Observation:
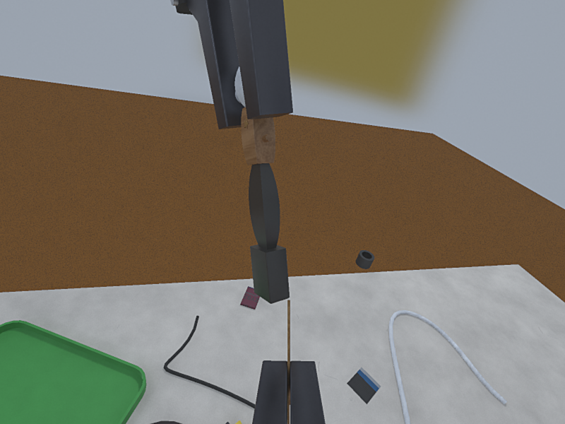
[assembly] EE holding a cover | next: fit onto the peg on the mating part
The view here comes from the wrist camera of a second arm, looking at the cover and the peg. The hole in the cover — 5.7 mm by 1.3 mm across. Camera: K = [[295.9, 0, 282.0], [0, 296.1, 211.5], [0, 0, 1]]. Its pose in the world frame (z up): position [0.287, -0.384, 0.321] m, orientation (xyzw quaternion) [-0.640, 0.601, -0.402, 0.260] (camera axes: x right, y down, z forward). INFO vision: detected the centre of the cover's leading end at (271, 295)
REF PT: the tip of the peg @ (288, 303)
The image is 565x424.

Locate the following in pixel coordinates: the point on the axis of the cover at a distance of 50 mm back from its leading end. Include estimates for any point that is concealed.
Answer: (258, 135)
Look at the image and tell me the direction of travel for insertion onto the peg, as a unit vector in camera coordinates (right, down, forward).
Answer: [0.00, 0.99, 0.12]
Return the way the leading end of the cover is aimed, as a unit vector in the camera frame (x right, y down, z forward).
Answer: [0.08, 0.99, 0.12]
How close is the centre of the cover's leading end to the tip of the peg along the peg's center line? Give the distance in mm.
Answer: 3 mm
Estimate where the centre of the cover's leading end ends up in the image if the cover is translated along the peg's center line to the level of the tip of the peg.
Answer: (271, 303)
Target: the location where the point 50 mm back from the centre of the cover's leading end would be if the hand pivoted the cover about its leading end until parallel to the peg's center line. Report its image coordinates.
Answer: (270, 135)
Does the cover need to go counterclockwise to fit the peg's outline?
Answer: No
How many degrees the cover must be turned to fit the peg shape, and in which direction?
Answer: 33° clockwise
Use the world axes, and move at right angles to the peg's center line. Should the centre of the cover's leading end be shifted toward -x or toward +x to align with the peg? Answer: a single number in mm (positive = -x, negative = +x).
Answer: 0
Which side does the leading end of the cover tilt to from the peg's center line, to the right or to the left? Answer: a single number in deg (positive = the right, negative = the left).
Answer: 4
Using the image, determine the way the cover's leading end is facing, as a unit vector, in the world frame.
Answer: [-0.45, -0.23, -0.86]
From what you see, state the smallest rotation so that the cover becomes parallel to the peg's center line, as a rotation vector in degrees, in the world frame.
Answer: [4, 0, -2]
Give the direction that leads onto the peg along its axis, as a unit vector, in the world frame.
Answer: [-0.46, -0.16, -0.87]
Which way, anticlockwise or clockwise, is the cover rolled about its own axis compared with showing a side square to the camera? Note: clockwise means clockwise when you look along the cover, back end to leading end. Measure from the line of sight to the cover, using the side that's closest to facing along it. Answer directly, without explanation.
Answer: Anticlockwise
